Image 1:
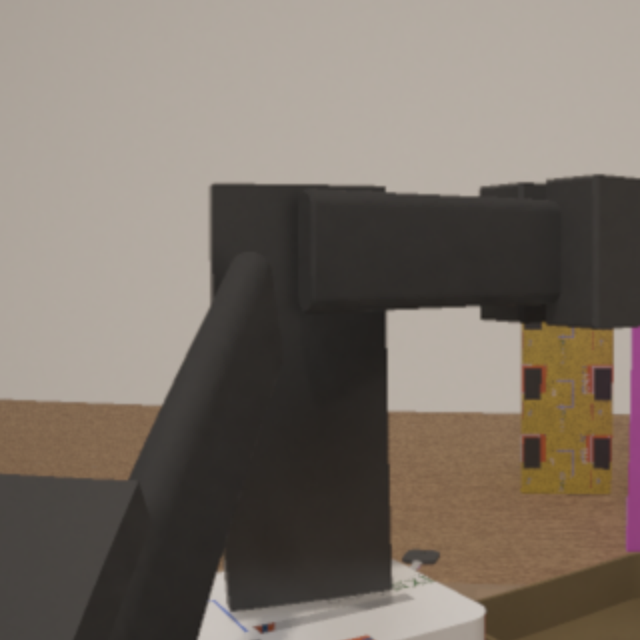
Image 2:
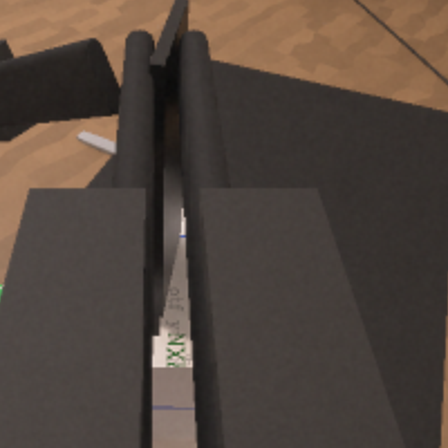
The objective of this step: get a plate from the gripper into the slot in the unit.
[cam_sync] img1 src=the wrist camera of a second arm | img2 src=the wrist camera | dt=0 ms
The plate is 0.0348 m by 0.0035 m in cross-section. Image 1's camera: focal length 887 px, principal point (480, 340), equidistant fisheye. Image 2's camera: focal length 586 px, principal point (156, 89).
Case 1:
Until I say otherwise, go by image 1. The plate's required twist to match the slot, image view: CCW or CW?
CCW
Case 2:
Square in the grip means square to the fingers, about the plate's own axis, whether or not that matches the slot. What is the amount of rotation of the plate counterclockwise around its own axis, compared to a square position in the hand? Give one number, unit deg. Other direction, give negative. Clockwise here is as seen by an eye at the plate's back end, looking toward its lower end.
-11
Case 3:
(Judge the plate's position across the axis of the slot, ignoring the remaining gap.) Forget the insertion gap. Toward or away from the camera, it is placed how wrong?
Too far away from the camera
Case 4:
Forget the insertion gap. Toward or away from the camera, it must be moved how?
Toward the camera
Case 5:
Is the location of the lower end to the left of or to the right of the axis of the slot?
Left
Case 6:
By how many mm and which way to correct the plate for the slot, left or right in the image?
5.1 mm right
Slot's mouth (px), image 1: (336, 613)
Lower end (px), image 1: (311, 599)
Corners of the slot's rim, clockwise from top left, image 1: (252, 626), (405, 592), (415, 599), (260, 634)
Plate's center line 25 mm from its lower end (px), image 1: (305, 482)
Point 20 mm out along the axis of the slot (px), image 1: (332, 520)
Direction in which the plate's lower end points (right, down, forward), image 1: [0.00, 1.00, 0.09]
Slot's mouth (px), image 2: (153, 284)
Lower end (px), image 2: (167, 269)
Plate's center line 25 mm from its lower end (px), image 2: (168, 210)
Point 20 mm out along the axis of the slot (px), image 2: (153, 238)
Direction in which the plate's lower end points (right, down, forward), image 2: [0.00, 0.84, 0.54]
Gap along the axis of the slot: 2.5 mm
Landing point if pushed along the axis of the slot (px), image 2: (167, 274)
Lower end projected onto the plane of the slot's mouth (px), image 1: (311, 610)
